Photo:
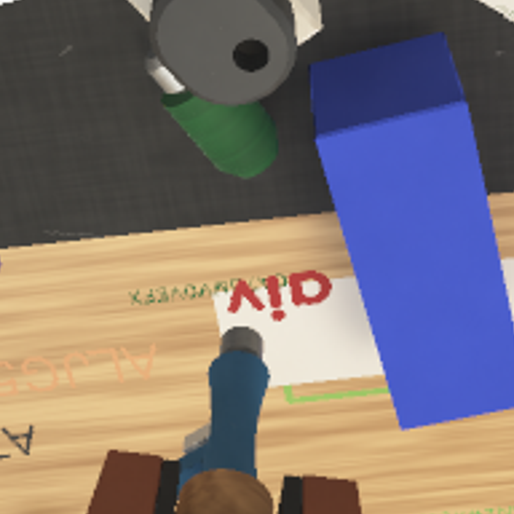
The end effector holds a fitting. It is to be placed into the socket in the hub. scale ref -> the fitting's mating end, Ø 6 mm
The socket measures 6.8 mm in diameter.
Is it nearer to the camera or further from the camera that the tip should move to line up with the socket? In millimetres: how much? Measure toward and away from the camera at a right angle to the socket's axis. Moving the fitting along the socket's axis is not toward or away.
9.3 mm nearer
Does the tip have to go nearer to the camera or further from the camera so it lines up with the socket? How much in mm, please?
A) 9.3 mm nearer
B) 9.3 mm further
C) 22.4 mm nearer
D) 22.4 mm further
A
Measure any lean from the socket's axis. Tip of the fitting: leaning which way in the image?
Right
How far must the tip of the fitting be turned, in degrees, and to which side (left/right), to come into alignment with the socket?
4 degrees, left
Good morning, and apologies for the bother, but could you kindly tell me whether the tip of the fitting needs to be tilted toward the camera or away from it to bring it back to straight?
Toward
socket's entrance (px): [251, 55]
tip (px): [242, 342]
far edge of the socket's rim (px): [251, 71]
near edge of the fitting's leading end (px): [242, 325]
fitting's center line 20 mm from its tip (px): [231, 448]
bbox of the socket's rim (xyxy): [232, 39, 269, 71]
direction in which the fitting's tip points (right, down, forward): [0.06, -0.47, 0.88]
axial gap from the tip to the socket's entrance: 66.7 mm
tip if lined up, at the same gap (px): [253, 290]
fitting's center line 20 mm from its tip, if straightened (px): [241, 453]
